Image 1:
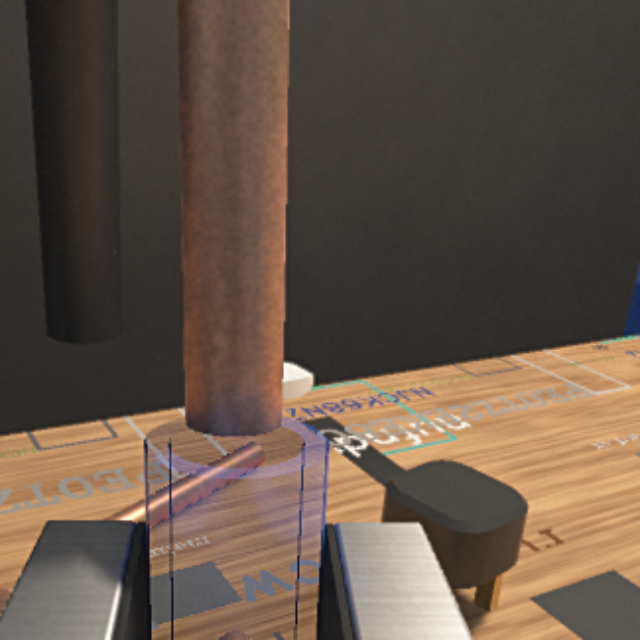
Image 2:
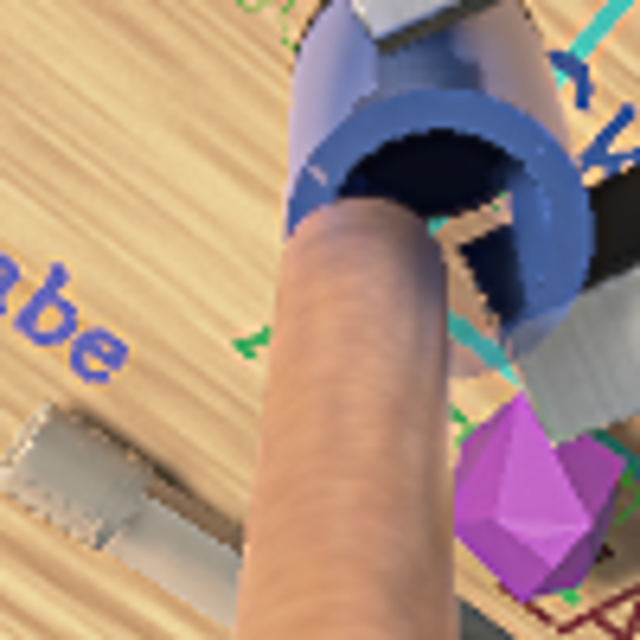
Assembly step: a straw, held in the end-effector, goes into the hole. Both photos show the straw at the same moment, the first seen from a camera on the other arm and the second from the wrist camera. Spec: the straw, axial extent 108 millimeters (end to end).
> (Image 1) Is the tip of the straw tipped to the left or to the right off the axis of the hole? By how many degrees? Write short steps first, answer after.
Tip at (234, 421)
30 mm back along its center line: (233, 136)
If it were straight, that would be at (237, 136)
The difference has a component of 4.2 px to the left
At about 10.08 px/mm, that's 4.2 / 10.08 = 0.4 mm
Its back end leans asin(0.4 / 30) = 1° that way, so its tip points to the right
Final answer: right, 1 degree

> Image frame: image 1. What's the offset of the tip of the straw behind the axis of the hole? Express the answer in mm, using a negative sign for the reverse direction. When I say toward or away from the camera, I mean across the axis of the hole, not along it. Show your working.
Image 1: tip at (234, 421), hole at (237, 441)
Image 2: tip at (363, 277), hole at (438, 238)
Let g be the gap along the axis, d the offset away from image 1's camera, and s the offset to the right in image 1
s ≈ -0.3 mm
In image 1 it looks 2.3 mm out along the axis: 0.93 g + 0.36 d = 2.3
In image 2 it looks -5.0 mm across the axis (right is positive): -0.96 d - 0.29 s = -5.0
Solving: g = 0.4 mm, d = 5.3 mm
Final answer: 5.3

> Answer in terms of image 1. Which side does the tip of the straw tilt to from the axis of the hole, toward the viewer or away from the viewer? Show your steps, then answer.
If it were straight, the straw would be seen about 70° from end-on
It's seen about 72° from end-on
Its back end leans 72 - 70 = 2° away from the viewer, so its tip points toward the viewer
Final answer: toward
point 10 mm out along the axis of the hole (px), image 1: (238, 349)
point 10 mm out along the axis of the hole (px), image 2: (444, 294)
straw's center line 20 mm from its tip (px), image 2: (356, 408)
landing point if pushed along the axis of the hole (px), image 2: (363, 275)
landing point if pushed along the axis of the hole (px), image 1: (234, 424)

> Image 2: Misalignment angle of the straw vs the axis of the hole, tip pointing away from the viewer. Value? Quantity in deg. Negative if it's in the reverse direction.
-1

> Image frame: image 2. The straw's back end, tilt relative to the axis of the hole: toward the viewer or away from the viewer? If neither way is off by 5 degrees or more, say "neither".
neither

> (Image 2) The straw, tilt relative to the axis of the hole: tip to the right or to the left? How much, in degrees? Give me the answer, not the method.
right, 2 degrees

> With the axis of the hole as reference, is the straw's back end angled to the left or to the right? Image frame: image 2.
left
